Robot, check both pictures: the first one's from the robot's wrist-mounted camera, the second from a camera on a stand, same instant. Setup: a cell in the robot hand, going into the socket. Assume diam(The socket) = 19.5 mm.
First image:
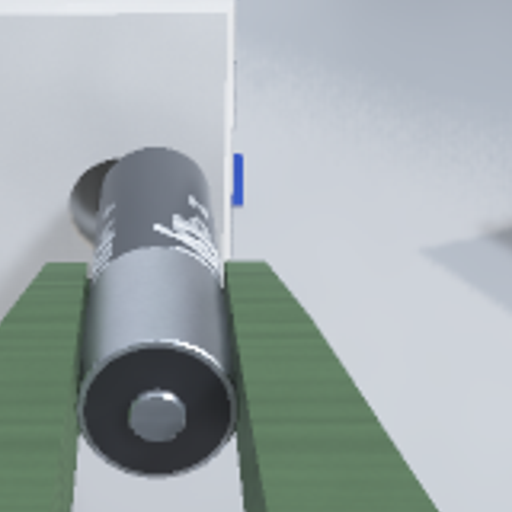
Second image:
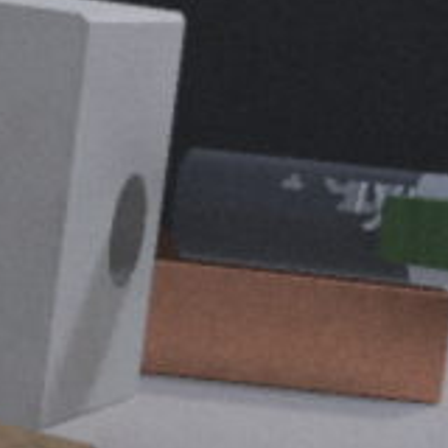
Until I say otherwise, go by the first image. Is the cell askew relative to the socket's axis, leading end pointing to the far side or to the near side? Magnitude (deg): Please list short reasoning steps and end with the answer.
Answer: Leading end at [155, 198]
50 mm back along its center line: [156, 346]
If it were straight, that would be at [155, 361]
The difference has a component of 15.0 px to the near side
At about 6.84 px/mm, that's 15.0 / 6.84 = 2.2 mm
Its rear end leans asin(2.2 / 50) = 3° that way, so its leading end points to the far side
So: Far side, 3 degrees

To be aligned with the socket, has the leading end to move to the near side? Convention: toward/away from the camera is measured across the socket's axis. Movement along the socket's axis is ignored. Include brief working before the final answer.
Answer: The first image: leading end at [155, 198], socket at [123, 209]
The second image: leading end at [186, 202], socket at [127, 231]
Let g be the gap along the axis, d the offset away from the first image's camera, and s the offset to the right in the first image
s ≈ 5.3 mm
In the first image it looks -2.2 mm out along the axis: 0.42 g + 0.91 d - 0.03 s = -2.2
In the second image it looks 8.9 mm out along the axis: 0.96 g + 0.02 d + 0.29 s = 8.9
Solving: g = 7.8 mm, d = -5.8 mm
So: No
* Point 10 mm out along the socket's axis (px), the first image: [122, 234]
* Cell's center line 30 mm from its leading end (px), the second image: [361, 222]
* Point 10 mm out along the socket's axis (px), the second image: [185, 240]
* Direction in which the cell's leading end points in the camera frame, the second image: [-0.96, -0.12, 0.26]
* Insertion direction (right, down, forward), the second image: [-0.95, -0.17, 0.25]
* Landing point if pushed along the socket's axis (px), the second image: [142, 195]
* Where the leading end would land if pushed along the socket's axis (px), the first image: [155, 179]
